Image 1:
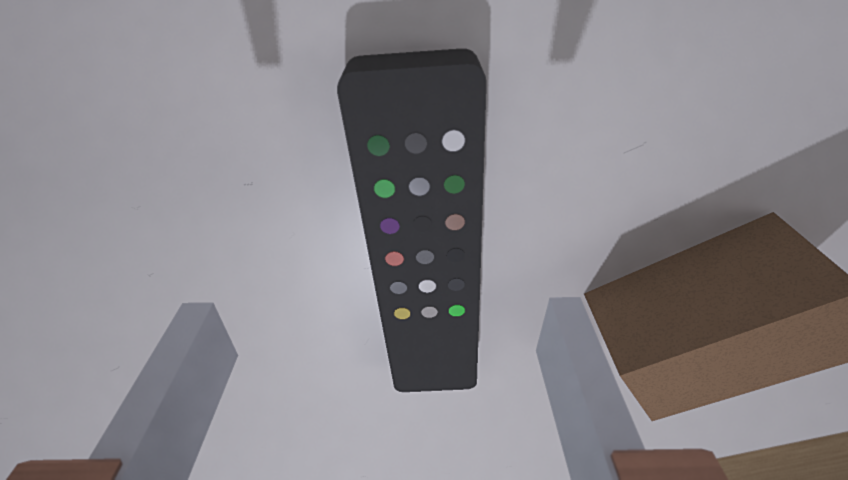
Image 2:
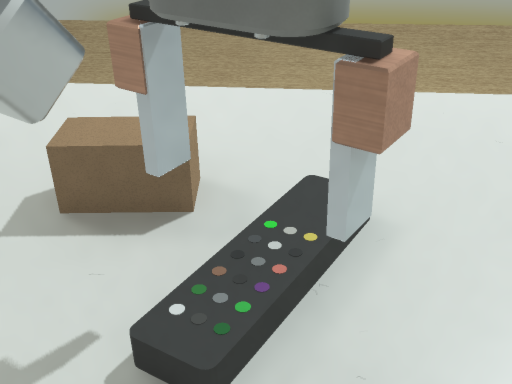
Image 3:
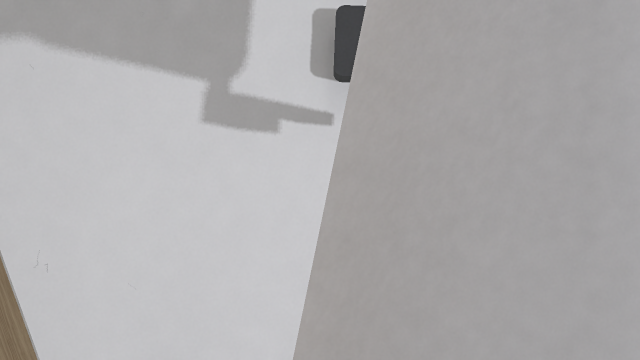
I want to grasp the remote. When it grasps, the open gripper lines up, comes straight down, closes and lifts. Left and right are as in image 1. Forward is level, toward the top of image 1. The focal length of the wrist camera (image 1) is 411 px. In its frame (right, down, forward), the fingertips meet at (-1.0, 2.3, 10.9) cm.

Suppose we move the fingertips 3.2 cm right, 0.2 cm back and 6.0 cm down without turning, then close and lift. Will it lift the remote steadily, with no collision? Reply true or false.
false

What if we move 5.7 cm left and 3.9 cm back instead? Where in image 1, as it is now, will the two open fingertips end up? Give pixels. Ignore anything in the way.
(84, 409) and (343, 404)

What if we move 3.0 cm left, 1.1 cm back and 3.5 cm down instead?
(187, 271) and (427, 267)

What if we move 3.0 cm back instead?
(256, 392) and (524, 387)

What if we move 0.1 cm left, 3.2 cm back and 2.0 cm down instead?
(271, 343) and (508, 339)

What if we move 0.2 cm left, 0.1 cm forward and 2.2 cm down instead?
(247, 267) and (519, 263)

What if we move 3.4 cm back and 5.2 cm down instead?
(297, 282) and (497, 279)

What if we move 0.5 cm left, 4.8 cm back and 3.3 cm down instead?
(279, 342) and (487, 339)
